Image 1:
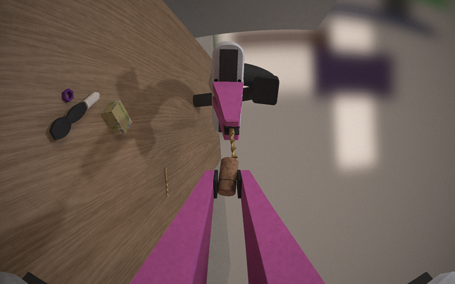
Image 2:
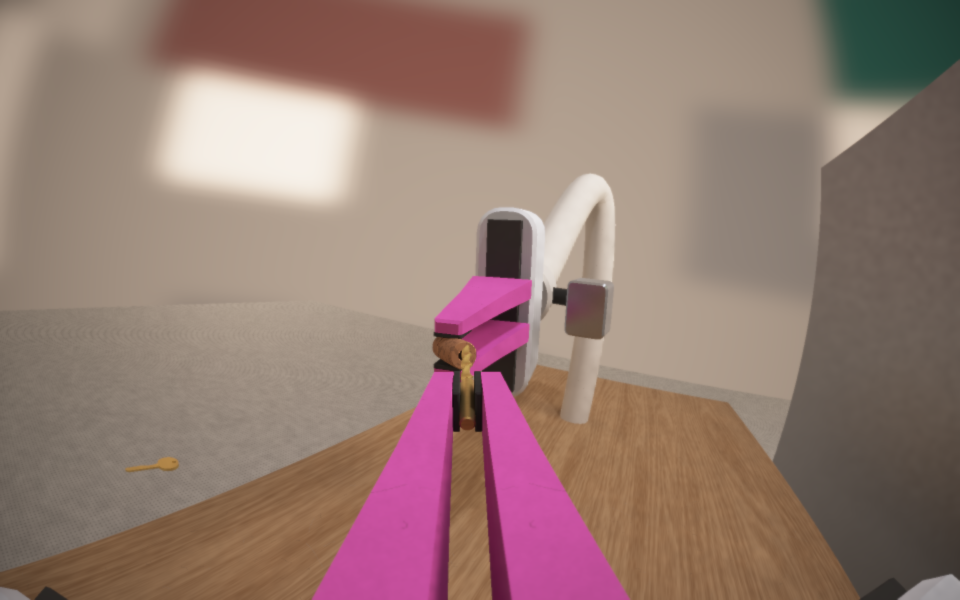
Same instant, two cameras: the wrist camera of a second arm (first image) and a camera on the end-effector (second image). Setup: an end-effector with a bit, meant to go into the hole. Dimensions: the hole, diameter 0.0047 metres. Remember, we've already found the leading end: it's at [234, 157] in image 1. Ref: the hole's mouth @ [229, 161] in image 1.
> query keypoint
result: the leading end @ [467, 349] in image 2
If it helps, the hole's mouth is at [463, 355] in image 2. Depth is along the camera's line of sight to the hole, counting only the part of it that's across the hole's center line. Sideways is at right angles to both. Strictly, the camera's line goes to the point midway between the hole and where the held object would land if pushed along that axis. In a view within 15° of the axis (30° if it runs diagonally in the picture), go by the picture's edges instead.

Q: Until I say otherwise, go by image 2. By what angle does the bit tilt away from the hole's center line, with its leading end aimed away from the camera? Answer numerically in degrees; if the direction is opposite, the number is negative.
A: 17

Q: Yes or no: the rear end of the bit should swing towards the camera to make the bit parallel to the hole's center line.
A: no

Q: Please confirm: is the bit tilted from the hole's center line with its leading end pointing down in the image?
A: no

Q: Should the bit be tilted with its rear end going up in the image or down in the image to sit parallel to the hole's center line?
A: up

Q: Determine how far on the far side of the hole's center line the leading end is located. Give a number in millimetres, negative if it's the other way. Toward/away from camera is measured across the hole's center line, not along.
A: -1.4

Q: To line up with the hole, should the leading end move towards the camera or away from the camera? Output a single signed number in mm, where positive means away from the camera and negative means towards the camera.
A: 1.4
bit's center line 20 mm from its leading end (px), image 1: [233, 142]
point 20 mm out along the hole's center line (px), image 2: [484, 365]
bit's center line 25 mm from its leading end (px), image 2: [467, 373]
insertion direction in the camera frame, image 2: [-0.43, -0.07, 0.90]
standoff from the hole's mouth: 3.1 mm
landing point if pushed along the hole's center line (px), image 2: [464, 348]
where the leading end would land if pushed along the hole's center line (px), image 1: [234, 161]

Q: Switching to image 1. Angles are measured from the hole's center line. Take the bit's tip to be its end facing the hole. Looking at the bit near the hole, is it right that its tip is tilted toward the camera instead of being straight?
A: Yes
